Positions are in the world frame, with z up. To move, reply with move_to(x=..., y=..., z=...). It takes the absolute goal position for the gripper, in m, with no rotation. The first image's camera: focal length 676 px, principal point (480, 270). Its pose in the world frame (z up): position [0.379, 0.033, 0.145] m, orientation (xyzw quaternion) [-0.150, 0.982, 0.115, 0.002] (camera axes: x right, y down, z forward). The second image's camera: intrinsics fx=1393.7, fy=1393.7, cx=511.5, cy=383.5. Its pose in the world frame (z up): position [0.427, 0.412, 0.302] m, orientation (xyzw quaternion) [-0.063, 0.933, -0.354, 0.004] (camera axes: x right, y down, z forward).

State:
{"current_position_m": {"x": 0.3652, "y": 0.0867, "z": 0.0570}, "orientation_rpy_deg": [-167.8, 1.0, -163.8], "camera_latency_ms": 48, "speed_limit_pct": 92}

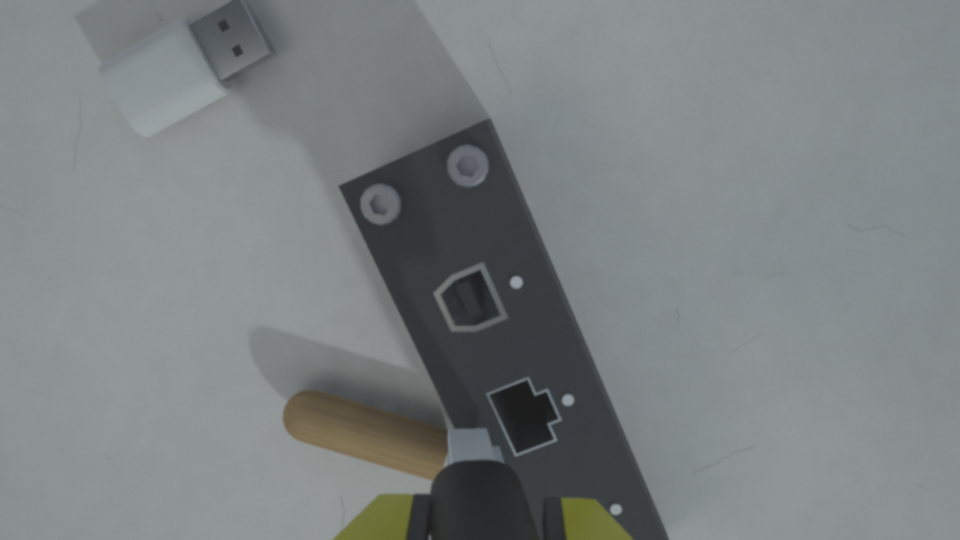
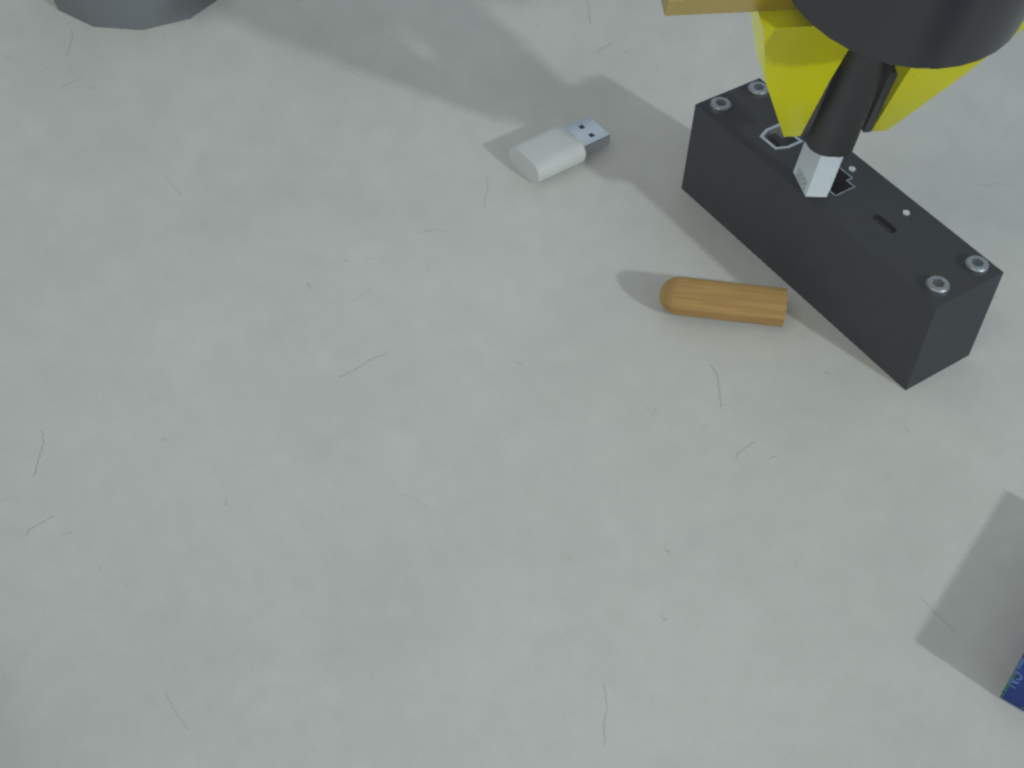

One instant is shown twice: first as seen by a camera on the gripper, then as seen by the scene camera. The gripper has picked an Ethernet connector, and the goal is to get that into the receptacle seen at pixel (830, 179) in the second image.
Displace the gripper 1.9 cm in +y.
move_to(x=0.3652, y=0.1057, z=0.0570)
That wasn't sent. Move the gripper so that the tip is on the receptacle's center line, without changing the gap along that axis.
move_to(x=0.3580, y=0.0779, z=0.0570)
